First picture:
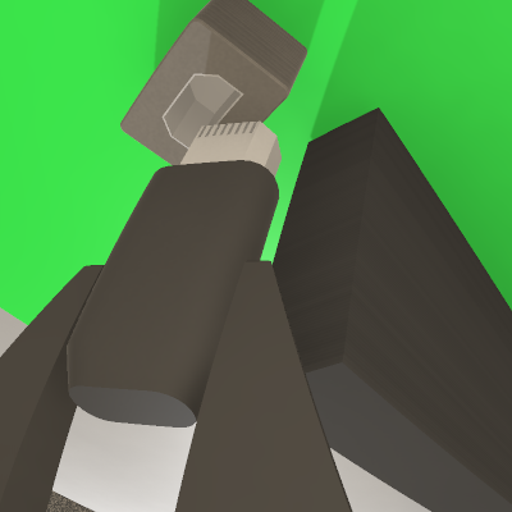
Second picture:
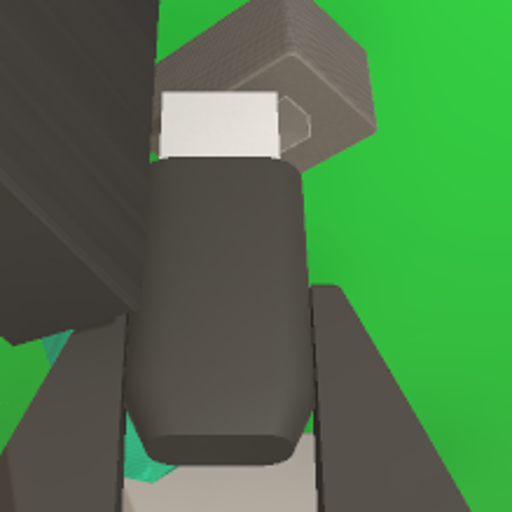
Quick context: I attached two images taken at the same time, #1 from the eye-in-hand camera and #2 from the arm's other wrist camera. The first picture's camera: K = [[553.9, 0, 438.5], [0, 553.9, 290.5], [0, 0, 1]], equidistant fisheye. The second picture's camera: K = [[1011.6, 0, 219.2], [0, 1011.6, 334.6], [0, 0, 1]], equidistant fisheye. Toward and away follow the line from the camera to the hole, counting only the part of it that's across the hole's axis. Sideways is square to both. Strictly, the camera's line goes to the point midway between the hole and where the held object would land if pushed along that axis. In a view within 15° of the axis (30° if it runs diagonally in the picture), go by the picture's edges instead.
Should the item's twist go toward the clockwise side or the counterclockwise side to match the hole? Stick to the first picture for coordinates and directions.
counterclockwise
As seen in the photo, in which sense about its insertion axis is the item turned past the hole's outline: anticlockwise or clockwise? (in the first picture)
clockwise
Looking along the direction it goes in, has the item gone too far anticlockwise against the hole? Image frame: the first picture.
No
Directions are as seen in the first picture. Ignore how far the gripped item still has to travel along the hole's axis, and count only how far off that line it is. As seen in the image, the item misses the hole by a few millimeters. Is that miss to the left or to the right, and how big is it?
To the right, 9.2 mm
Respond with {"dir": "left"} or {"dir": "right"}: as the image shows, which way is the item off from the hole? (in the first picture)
{"dir": "right"}
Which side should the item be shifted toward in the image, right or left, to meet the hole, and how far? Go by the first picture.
Left, 9.2 mm
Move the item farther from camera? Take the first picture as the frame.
No
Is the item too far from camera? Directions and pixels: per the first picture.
Yes
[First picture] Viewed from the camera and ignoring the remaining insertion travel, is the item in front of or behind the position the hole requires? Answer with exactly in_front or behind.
behind
